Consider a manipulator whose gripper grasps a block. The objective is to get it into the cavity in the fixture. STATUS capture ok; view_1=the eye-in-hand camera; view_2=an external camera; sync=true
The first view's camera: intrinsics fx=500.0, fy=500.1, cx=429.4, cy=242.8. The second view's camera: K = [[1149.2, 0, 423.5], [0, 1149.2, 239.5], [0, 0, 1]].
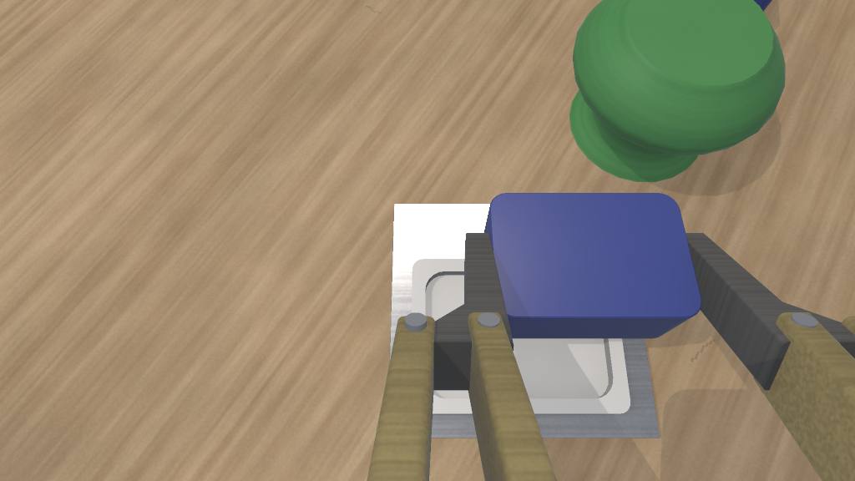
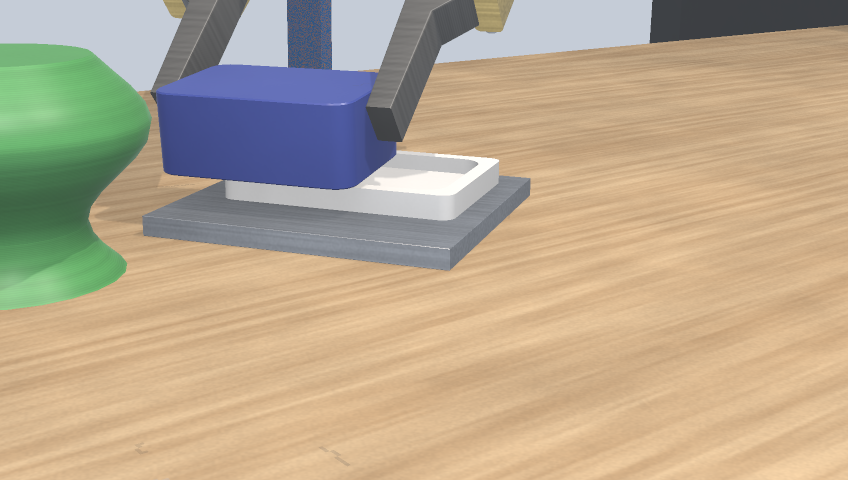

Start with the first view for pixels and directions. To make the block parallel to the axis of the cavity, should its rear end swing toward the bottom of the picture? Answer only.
yes

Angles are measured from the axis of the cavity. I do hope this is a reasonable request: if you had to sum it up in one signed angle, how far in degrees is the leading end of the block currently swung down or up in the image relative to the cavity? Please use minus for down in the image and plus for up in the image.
-4°

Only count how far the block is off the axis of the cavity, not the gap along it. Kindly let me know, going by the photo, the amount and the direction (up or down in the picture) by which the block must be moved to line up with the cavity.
Down, 16.0 mm

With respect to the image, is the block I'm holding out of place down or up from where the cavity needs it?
up
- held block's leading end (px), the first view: (571, 279)
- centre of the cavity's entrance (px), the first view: (516, 332)
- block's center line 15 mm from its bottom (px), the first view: (584, 260)
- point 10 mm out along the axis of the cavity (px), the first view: (521, 325)
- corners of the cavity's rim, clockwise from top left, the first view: (425, 271), (599, 271), (615, 398), (424, 398)
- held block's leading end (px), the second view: (282, 162)
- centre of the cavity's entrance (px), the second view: (366, 166)
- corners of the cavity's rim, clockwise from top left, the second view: (241, 173), (303, 145), (483, 160), (440, 191)
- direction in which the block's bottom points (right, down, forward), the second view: [0.02, 0.94, 0.35]
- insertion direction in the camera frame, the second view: [-0.01, 0.96, 0.28]
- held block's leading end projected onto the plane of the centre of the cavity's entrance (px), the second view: (282, 173)
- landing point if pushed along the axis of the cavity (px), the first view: (568, 282)
